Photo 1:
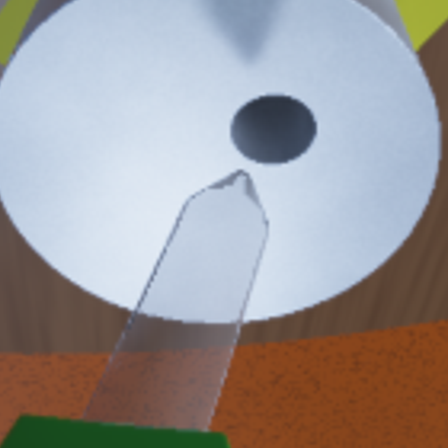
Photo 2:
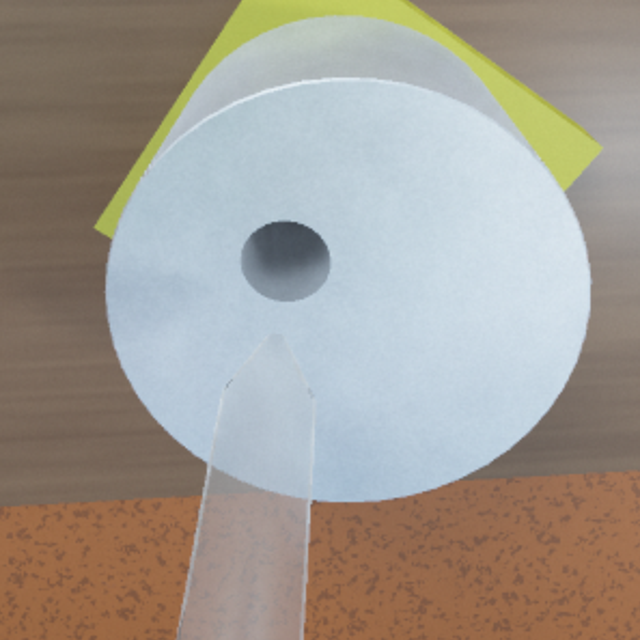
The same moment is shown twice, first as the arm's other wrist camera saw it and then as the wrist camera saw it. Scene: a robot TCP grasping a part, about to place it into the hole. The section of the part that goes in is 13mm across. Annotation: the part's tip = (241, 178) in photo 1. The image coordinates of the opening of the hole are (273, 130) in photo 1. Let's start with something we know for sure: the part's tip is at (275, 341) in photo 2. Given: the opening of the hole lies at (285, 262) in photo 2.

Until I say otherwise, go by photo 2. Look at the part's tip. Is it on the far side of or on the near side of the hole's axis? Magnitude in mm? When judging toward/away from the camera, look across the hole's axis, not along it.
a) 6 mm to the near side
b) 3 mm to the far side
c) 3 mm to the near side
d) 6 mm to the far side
d
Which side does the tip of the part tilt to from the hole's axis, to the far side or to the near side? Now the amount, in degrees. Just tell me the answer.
Near side, 12.9 degrees
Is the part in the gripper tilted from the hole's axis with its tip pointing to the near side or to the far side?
Near side
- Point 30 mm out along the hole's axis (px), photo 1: (282, 252)
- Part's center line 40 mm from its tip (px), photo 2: (242, 616)
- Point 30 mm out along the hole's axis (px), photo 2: (273, 370)
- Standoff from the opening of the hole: 15 mm
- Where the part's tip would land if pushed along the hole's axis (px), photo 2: (281, 292)
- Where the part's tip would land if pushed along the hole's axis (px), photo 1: (240, 125)
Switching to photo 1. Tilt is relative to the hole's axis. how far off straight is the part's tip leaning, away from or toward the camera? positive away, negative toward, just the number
+3.3°
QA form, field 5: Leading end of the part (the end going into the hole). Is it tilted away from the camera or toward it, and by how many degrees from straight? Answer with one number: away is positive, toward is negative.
3.3°
